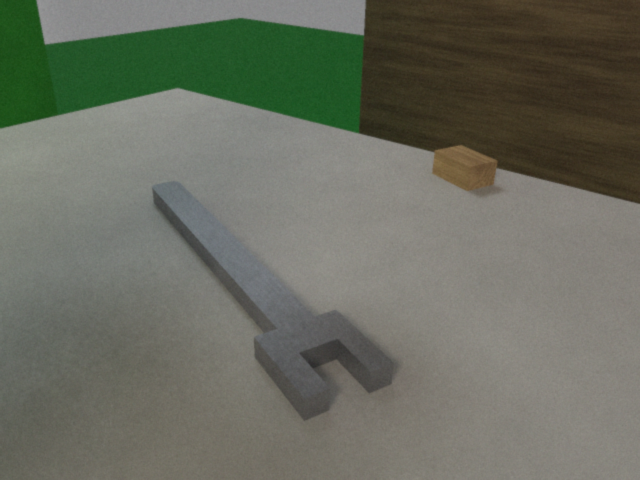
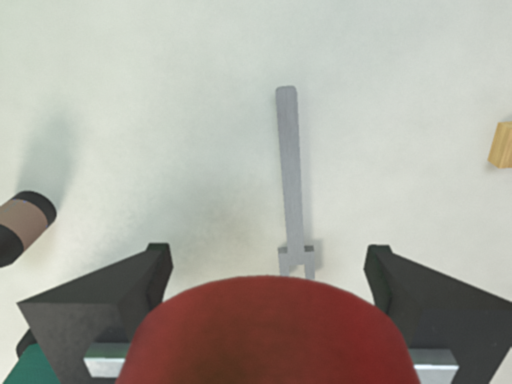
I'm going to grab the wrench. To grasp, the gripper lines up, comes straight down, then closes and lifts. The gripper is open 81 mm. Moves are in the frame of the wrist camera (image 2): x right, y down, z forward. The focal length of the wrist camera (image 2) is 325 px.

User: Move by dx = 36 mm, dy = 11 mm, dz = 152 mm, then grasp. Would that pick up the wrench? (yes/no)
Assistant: yes
